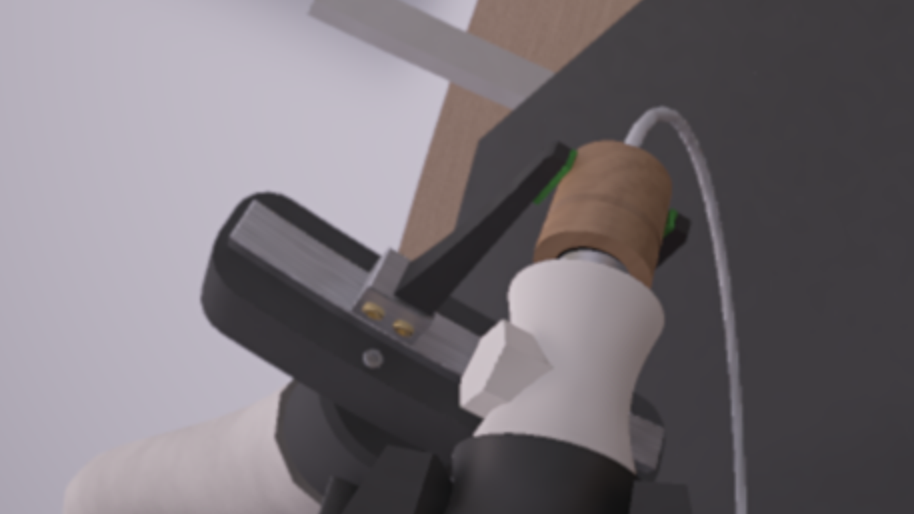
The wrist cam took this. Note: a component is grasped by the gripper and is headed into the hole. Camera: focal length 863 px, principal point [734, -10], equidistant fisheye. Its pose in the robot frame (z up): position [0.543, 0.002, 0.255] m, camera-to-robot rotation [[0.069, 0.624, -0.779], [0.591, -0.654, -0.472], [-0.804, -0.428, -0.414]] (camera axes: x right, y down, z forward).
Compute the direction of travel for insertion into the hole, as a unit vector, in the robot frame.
[-0.98, -0.01, -0.22]
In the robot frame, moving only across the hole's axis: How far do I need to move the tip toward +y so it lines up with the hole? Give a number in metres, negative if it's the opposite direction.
-0.0212
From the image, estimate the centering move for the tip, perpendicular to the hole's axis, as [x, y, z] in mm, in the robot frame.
[1.8, -21.2, -7.1]
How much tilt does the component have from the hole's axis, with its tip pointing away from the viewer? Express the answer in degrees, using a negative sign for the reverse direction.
0.8
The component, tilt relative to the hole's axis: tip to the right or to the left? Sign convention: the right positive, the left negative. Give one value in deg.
-2.6
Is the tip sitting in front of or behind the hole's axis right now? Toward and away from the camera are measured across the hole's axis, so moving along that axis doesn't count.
in front
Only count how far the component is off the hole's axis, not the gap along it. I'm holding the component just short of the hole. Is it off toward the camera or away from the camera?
It's off toward the camera.
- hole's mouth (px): [591, 272]
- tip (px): [593, 276]
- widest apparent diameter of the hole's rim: 72 px
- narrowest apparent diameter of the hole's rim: 44 px
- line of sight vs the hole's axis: 51.7°
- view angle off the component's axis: 51.2°
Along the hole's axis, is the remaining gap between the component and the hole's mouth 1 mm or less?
no
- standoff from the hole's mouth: 0.0183 m
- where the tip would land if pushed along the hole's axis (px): [620, 183]
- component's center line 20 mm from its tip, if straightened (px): [558, 400]
